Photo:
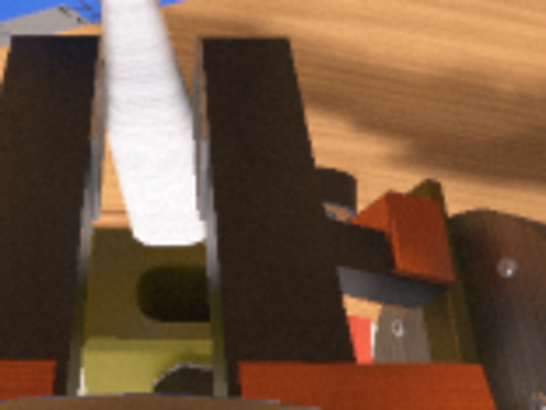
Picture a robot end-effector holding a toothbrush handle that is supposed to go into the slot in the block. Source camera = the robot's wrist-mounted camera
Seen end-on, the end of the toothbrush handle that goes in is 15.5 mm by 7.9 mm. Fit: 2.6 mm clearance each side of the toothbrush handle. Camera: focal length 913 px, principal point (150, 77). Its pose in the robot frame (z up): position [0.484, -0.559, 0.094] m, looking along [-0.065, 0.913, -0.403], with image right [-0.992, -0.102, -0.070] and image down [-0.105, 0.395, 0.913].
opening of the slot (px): (182, 293)
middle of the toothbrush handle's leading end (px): (173, 234)
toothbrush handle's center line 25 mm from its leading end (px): (161, 171)
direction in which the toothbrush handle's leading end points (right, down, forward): [0.10, 0.58, 0.81]
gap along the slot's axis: 21.7 mm
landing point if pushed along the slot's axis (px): (170, 279)
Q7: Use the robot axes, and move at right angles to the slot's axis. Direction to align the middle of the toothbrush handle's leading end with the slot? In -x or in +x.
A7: -x
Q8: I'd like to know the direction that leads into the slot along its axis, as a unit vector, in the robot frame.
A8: [-0.11, 0.97, 0.22]
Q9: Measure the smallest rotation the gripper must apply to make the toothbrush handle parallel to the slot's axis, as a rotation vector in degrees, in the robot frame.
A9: [1, 1, -6]
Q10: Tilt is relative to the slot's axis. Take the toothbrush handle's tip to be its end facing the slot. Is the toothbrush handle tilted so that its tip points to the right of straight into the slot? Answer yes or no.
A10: yes
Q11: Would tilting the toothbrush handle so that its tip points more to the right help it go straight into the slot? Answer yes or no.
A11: no
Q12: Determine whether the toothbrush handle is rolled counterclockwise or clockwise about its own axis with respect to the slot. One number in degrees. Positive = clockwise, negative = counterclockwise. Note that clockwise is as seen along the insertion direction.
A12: 0
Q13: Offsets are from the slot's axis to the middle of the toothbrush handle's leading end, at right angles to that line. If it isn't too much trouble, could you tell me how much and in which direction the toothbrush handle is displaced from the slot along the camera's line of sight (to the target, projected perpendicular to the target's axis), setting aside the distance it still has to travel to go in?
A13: 2.9 mm away from the camera
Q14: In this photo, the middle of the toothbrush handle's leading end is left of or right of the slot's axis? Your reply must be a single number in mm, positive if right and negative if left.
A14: -2.7
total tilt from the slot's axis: 6°
